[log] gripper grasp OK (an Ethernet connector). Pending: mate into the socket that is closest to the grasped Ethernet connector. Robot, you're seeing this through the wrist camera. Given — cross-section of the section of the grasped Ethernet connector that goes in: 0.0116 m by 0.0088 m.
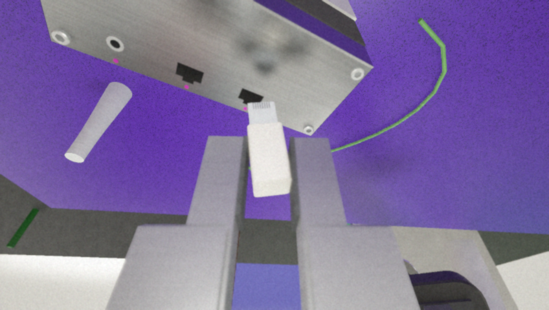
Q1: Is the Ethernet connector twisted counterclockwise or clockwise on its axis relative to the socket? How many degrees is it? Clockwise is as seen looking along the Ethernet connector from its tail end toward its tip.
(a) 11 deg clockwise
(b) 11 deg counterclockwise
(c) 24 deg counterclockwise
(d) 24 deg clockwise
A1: c

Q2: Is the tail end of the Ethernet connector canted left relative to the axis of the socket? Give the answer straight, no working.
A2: no

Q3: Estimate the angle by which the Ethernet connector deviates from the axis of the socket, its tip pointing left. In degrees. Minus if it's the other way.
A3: 9

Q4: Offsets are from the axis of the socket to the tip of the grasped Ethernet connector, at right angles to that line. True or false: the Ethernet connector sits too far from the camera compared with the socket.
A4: False

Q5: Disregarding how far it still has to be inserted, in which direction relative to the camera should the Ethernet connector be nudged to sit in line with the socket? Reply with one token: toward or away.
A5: away

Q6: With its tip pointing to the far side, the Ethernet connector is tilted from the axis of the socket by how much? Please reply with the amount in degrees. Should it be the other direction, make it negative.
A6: -4
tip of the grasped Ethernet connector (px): x=261, y=107
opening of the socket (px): x=250, y=97
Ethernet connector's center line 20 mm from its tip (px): x=265, y=142
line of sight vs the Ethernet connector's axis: 46 deg
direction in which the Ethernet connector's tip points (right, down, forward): [-0.14, -0.83, 0.54]
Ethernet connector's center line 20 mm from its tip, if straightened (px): x=258, y=140
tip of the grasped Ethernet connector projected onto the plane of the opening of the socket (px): x=262, y=85
